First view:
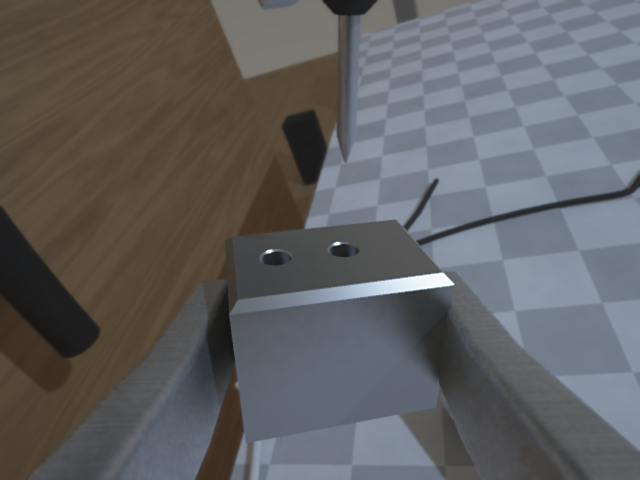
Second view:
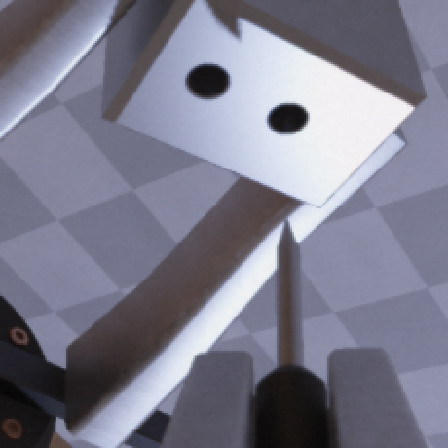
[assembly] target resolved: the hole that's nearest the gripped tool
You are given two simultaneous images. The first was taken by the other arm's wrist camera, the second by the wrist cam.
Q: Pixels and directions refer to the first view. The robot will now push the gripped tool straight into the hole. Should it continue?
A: No. Tilt the gripped tool's tail end 6° away from the camera, pivoting on its tip. Move the gripped tool 2.6 mm away from the camera. Then slide it straight in.
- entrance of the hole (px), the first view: (343, 249)
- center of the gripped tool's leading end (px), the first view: (345, 162)
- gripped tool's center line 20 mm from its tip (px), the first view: (348, 47)
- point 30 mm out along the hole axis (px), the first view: (345, 103)
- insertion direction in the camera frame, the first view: [0.01, 0.89, 0.46]
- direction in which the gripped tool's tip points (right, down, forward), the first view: [0.01, 0.84, 0.55]
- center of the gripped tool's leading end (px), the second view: (287, 220)
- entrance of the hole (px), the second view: (288, 119)
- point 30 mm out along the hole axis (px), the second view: (308, 266)
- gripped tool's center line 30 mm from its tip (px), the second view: (291, 410)
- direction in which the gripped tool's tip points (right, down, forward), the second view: [-0.01, -0.82, 0.57]
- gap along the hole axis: 19.8 mm
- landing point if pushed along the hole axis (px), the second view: (275, 128)
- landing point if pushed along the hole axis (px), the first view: (344, 255)
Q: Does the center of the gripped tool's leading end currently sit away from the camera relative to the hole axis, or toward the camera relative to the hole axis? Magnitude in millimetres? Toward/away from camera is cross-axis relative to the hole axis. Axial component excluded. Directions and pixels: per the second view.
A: away, 1.6 mm
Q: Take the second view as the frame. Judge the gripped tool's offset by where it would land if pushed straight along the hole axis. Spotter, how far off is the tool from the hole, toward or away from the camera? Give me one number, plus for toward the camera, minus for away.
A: -1.6 mm
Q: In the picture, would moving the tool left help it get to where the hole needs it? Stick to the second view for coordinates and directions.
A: No
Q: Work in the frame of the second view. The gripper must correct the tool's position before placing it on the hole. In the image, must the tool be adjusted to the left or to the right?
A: To the right
